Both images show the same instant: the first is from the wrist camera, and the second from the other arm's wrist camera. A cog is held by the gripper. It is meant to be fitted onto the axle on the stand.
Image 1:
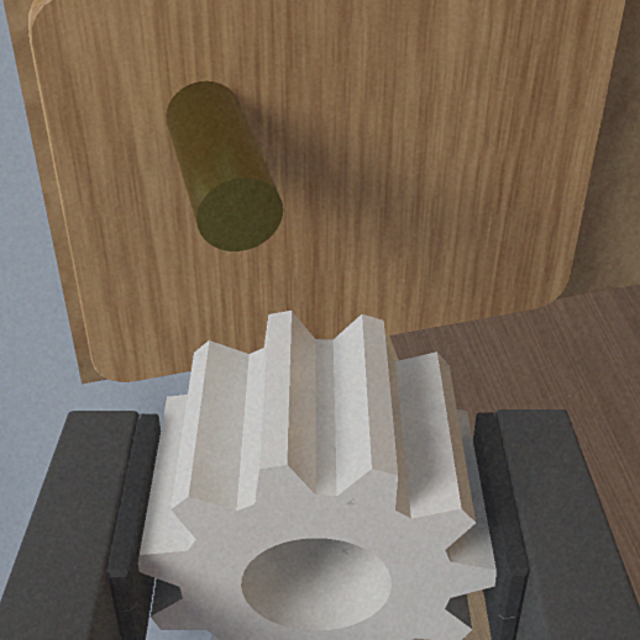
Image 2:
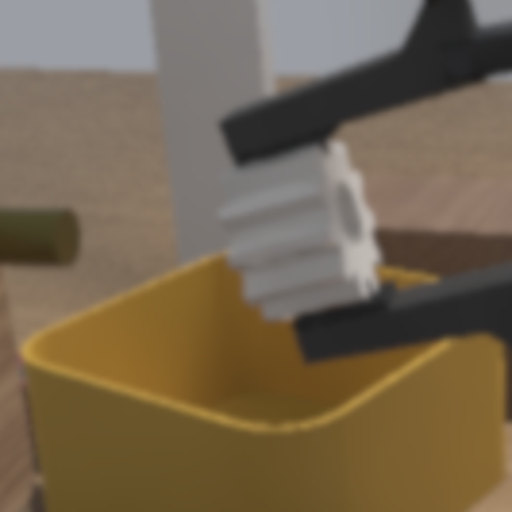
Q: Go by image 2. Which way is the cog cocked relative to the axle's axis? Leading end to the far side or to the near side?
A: far side

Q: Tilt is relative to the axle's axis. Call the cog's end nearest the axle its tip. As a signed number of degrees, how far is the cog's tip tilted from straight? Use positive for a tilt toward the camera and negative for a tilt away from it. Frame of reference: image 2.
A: -3°

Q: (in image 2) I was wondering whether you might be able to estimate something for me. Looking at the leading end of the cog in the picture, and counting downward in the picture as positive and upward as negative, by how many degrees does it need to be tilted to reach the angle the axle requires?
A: -15°

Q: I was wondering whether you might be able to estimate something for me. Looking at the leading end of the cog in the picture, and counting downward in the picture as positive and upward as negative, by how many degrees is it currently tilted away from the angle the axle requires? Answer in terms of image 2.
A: +15°

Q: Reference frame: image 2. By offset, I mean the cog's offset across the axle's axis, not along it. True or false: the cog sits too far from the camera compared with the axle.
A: False

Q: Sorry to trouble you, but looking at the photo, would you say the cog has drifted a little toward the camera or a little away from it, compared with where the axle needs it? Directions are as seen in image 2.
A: toward
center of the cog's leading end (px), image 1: [315, 427]
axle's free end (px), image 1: [240, 215]
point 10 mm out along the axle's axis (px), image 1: [255, 256]
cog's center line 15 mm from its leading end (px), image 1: [316, 536]
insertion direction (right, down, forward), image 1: [-0.26, -0.59, 0.77]
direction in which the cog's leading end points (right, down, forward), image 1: [0.00, -0.59, 0.81]
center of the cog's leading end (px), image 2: [254, 240]
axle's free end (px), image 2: [68, 237]
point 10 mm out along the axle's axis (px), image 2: [111, 238]
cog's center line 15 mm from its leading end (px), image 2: [323, 222]
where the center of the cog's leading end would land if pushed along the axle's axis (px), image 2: [66, 238]
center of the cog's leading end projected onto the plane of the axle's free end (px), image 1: [240, 219]
